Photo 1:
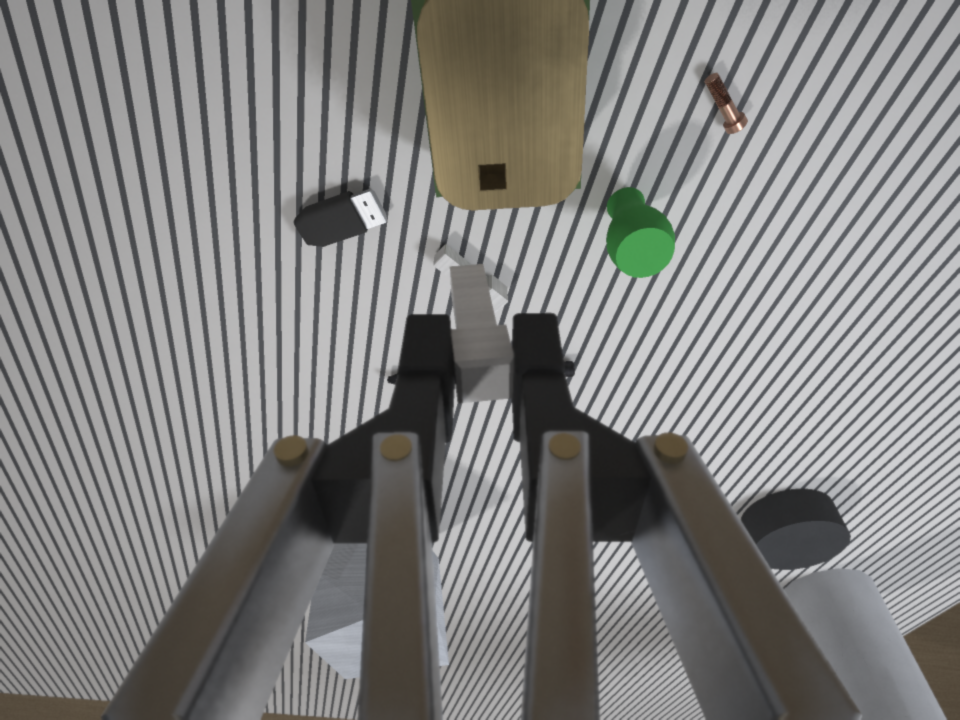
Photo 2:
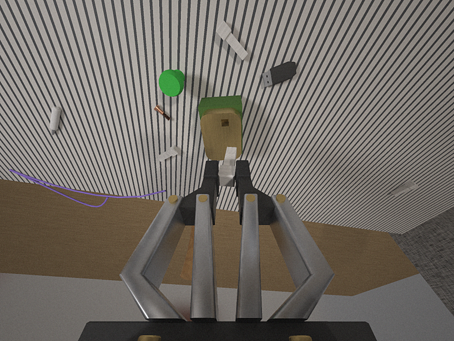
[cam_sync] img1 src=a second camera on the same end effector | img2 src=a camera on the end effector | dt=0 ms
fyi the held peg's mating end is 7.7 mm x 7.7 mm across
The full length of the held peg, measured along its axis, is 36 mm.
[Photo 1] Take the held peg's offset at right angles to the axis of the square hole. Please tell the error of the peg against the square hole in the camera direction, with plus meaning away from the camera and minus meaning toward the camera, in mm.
+0.6 mm

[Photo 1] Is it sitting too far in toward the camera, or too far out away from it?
Too far out away from it

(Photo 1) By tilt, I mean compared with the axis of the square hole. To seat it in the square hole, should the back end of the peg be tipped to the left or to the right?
left

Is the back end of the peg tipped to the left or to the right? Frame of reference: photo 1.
right

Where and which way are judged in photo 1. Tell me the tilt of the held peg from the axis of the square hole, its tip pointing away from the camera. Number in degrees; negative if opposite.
0.8

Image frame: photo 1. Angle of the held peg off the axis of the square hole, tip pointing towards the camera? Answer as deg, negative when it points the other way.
-0.8

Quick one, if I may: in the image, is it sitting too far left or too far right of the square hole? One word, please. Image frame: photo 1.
left

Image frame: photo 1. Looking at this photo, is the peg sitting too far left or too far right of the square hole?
It's sitting too far left.

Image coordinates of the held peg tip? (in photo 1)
[466, 278]

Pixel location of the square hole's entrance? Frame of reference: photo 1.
[492, 177]

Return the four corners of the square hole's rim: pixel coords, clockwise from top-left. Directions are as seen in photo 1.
[478, 165], [505, 163], [506, 189], [480, 190]

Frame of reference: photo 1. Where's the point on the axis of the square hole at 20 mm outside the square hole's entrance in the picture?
[493, 208]

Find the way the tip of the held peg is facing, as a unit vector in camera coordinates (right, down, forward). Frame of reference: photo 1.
[-0.12, -0.65, 0.75]

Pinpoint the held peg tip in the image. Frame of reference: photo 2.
[231, 150]

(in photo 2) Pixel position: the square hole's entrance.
[224, 123]

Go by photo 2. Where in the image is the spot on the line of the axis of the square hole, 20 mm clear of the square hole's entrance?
[224, 131]

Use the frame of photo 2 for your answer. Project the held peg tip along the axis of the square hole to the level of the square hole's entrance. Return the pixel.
[231, 122]

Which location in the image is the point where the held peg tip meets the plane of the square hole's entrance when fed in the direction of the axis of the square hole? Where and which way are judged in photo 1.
[471, 179]
